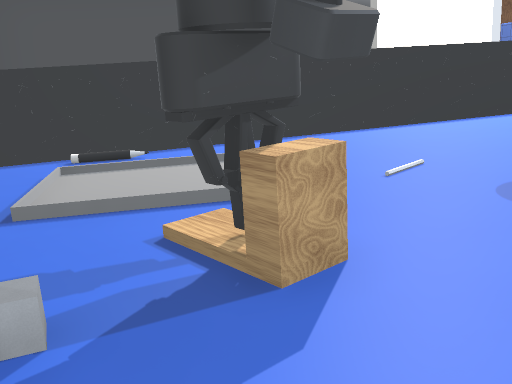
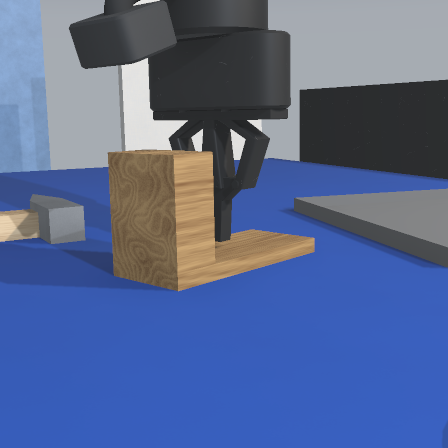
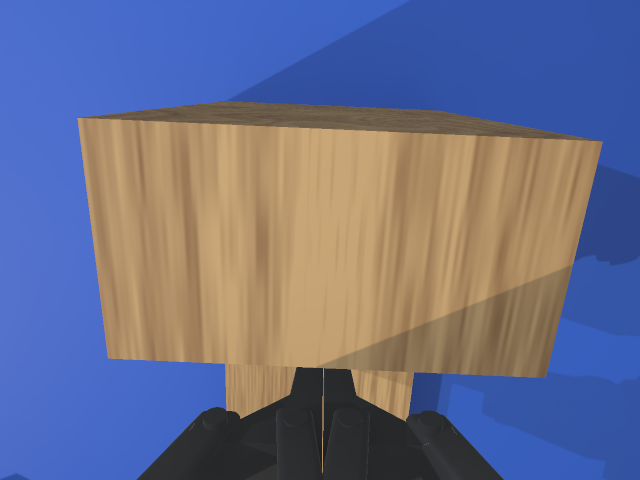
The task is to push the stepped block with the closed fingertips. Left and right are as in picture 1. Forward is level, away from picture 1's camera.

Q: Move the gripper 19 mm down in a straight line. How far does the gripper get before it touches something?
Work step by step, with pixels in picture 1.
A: Path of the gripper's tip: (245, 226) to (246, 253)
Height above the table: 15 mm to -4 mm
After 6 mm, a finger hits the stepped block at (245, 238).
Answer: About 6 mm
